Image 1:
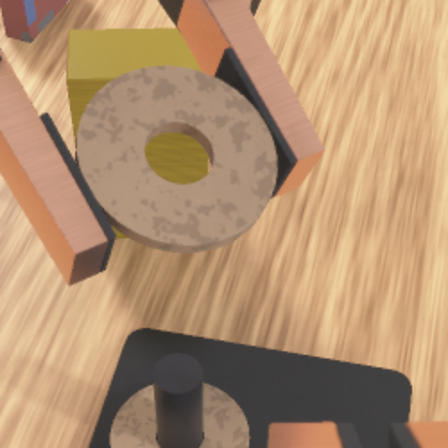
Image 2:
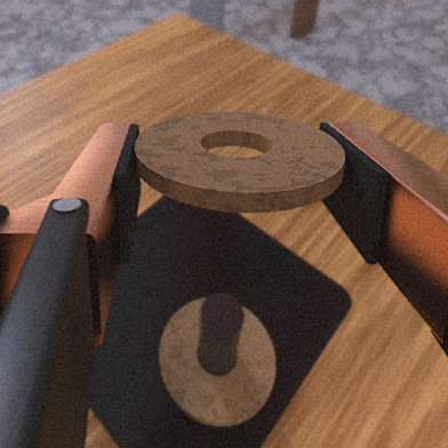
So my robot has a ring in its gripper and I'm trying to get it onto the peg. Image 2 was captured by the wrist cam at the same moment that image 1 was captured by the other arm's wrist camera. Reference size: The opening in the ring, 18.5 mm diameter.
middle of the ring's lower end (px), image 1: (176, 162)
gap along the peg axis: 90 mm
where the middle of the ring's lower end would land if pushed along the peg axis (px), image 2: (216, 316)
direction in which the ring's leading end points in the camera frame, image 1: [-0.23, 0.29, 0.93]
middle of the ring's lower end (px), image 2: (235, 159)
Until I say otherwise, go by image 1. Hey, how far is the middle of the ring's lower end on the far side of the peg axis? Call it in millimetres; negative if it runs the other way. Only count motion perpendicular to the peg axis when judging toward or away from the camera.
2
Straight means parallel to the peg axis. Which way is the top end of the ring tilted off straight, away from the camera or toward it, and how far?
Toward the camera, 19 degrees
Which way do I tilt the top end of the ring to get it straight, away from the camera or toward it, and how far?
Away from the camera, 19 degrees
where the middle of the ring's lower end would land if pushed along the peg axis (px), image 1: (182, 367)
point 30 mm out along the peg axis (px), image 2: (227, 274)
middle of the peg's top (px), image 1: (177, 373)
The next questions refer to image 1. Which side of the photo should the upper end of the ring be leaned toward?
The left.
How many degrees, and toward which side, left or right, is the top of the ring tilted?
10 degrees, right
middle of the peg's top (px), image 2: (222, 313)
